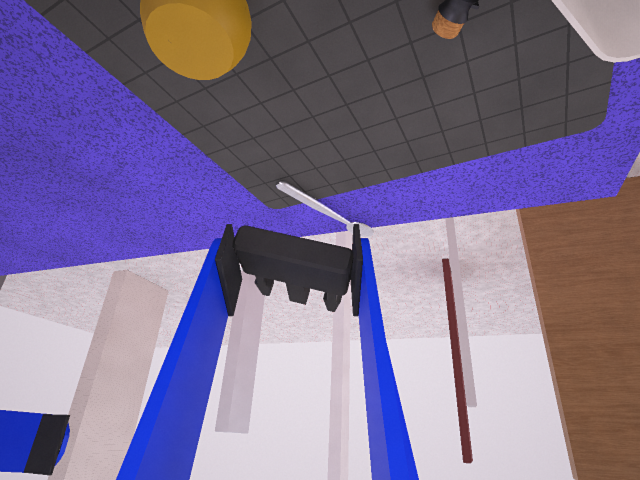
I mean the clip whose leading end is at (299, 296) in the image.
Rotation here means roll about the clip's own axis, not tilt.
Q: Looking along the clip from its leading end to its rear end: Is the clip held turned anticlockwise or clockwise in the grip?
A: Anticlockwise

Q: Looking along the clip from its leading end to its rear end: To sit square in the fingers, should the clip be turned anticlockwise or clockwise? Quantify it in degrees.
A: 14° clockwise
